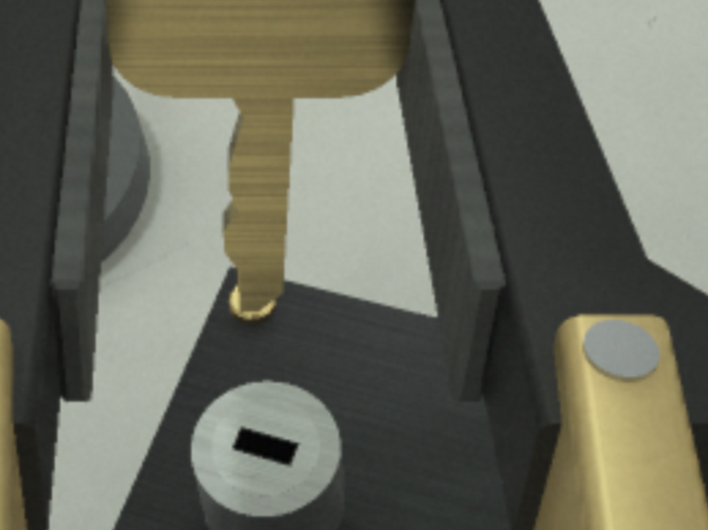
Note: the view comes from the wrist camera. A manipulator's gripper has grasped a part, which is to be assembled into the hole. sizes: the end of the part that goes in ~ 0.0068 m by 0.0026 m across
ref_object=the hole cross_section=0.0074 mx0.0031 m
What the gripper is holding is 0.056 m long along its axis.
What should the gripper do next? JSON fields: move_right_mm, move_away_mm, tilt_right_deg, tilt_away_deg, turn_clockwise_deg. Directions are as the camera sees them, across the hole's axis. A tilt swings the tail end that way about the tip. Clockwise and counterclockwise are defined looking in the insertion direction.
{"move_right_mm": -0.5, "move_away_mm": -1.1, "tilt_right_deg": -7, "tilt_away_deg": -6, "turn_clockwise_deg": 22}
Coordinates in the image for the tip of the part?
[248, 302]
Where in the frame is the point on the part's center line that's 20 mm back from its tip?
[253, 161]
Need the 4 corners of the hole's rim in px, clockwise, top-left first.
[240, 426], [299, 443], [290, 466], [231, 449]
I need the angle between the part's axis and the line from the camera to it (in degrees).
42
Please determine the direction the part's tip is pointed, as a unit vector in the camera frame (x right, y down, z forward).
[0.00, 0.78, 0.63]
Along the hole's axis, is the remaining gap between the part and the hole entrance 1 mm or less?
No
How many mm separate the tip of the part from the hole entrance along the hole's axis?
27.7 mm
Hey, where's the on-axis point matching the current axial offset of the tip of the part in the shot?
[245, 312]
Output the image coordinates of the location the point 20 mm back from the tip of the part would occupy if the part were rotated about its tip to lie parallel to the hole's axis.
[230, 180]
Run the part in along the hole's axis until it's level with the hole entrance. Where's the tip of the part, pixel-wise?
[268, 437]
